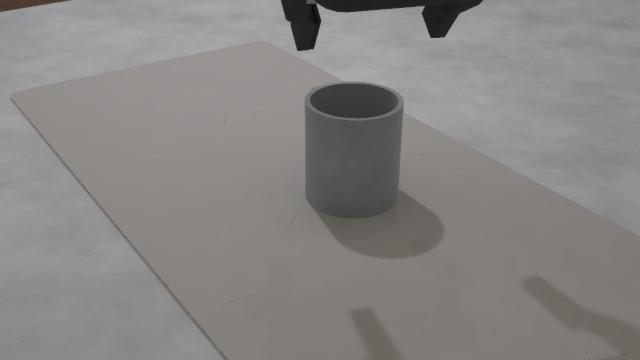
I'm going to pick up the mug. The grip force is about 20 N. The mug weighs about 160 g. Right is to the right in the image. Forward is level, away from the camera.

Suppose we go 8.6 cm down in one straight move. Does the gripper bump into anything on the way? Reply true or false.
false
